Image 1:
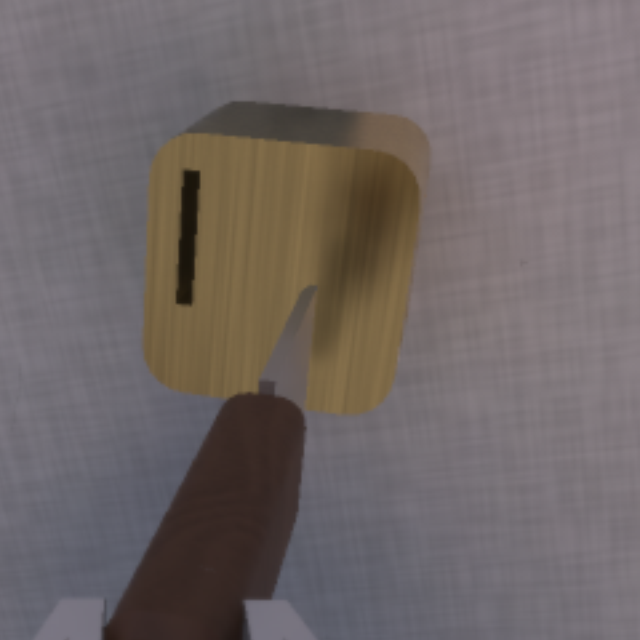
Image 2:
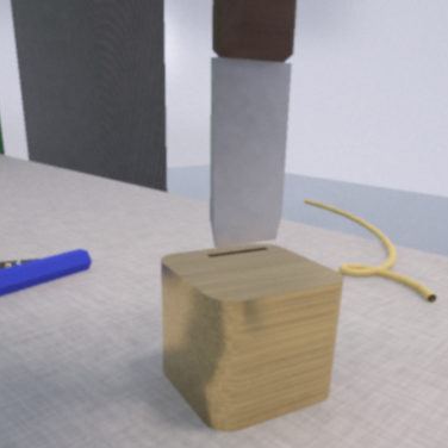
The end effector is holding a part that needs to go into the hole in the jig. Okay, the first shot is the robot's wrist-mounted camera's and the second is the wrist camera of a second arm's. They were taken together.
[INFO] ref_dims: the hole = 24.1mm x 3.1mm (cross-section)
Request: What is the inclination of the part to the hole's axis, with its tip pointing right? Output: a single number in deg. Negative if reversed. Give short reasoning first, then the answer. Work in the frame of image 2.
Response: Tip at [246, 243]
50 mm back along its center line: [253, 53]
If it were straight, that would be at [255, 53]
The difference has a component of 1.9 px left
At about 3.93 px/mm, that's 1.9 / 3.93 = 0.5 mm
Its tail end leans asin(0.5 / 50) = 1° that way, so its tip points right
=> 1
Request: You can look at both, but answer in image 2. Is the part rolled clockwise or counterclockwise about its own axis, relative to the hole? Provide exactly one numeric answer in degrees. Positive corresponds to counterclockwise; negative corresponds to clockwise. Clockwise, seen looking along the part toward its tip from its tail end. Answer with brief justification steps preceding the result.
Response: Across its tip, its midline runs from [215, 247] to [274, 239]
Matched to the hole, that would run from [215, 247] to [275, 239]
So it's rolled about 1° counterclockwise
=> 1
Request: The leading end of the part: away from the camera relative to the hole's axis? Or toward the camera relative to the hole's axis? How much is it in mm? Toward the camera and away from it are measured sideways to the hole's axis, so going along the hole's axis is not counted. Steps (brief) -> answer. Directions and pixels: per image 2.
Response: Image 2: tip at [246, 243], hole at [238, 252]
Image 1: tip at [308, 343], hole at [187, 239]
Let g be the gap along the axis, d the offset away from image 2's camera, and s the offset to the right in image 2
s ≈ 2.3 mm
In image 2 it looks 2.7 mm out along the axis: 0.96 g + 0.28 d = 2.7
In image 1 it looks 26.8 mm across the axis (right is positive): -0.99 d - 0.14 s = 26.8
Solving: g = 10.8 mm, d = -27.4 mm
=> Toward, 27.4 mm
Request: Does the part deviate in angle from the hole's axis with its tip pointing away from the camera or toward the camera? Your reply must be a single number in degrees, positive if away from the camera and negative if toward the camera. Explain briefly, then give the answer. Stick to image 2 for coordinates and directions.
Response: If it were straight, the part would be seen about 75° from end-on
It's seen about 74° from end-on
Its tail end leans 75 - 74 = 1° toward the camera, so its tip points away from the camera
=> 1
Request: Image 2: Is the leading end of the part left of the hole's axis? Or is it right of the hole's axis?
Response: Right
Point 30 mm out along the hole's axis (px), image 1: [144, 284]
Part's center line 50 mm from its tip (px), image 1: [259, 465]
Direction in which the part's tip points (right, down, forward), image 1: [0.22, -0.47, 0.85]
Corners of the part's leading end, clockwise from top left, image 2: [214, 247], [273, 238], [275, 239], [216, 248]
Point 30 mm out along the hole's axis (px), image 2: [242, 165]
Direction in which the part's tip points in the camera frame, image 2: [-0.03, 0.93, 0.37]
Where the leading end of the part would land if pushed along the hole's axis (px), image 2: [244, 278]
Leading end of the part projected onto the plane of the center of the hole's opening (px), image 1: [316, 324]
